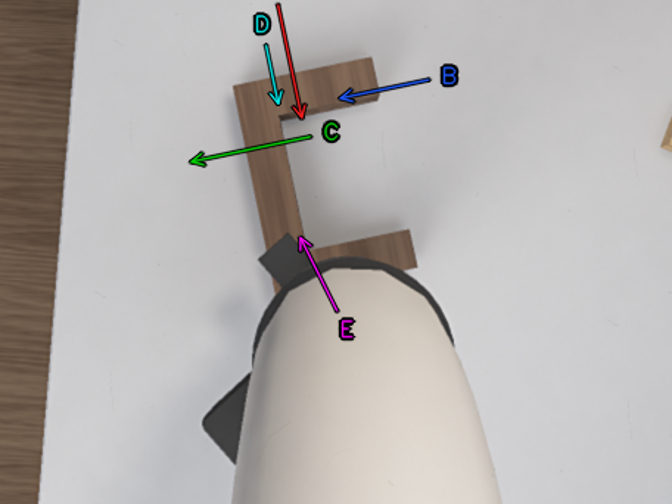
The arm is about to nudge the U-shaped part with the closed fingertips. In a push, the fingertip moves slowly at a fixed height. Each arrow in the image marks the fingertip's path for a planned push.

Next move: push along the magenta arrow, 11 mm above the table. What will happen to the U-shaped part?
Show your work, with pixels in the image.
The push goes from [337, 311] to [300, 237].
In the image, it goes mostly up.
The center of mass is at [308, 180].
The push's line passes left of the center of mass.
Pushing up, left of the center of mass, turns it clockwise.
Answer: It slides, and turns clockwise by about 10° (seen from above).
